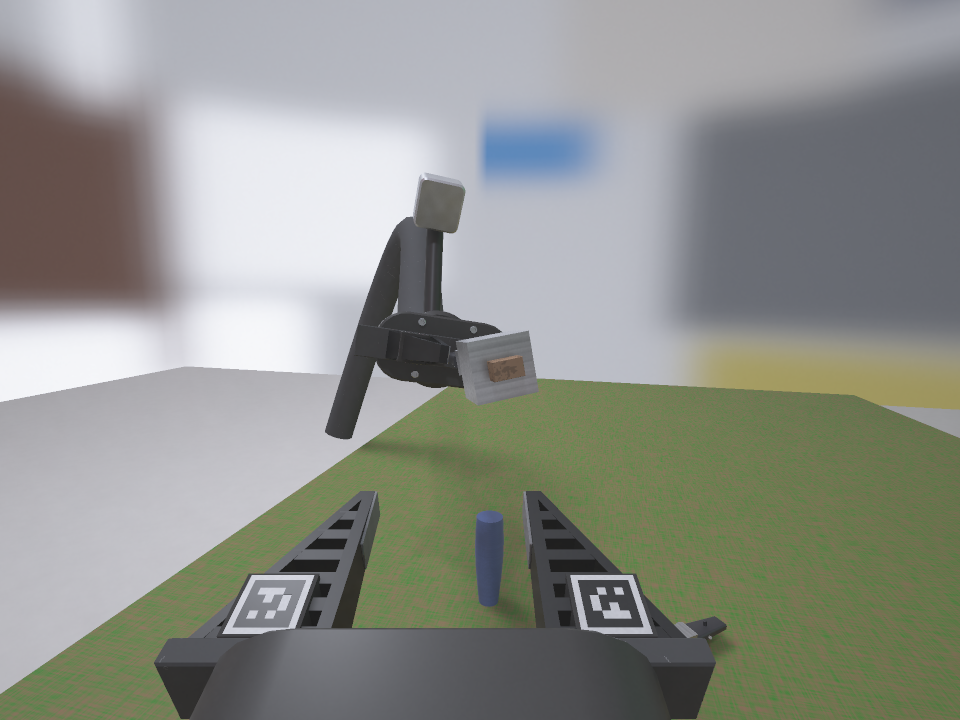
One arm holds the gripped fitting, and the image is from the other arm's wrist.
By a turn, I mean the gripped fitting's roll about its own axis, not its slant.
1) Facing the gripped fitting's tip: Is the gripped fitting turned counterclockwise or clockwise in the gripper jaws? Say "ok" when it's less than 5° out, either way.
Counterclockwise
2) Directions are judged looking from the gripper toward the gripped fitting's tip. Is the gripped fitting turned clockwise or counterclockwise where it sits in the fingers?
Clockwise
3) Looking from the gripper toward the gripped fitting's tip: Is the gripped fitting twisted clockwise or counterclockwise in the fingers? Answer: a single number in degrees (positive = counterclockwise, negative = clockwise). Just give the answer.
-19
